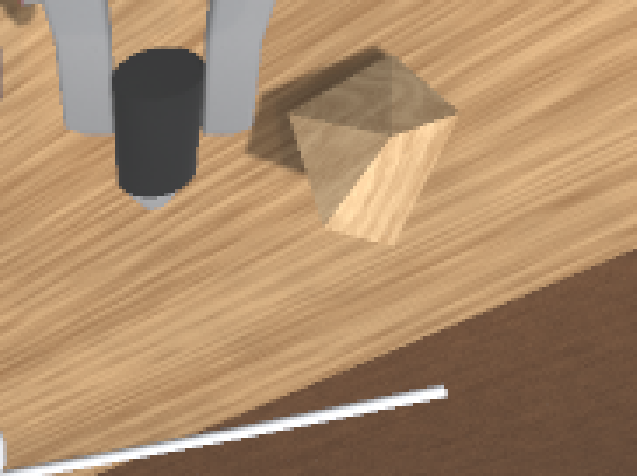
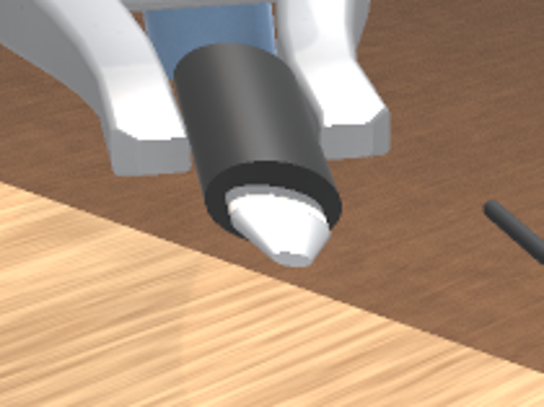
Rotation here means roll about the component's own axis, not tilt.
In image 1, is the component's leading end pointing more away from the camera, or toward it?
Away

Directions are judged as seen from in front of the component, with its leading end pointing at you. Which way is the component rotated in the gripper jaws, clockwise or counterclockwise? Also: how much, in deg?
Clockwise, 16°

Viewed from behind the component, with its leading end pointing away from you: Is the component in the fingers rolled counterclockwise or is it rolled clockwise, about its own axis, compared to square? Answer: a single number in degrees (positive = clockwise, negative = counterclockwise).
-16

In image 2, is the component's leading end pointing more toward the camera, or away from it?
Toward

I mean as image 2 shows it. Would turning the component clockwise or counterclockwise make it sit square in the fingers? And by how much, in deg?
Counterclockwise, 16°
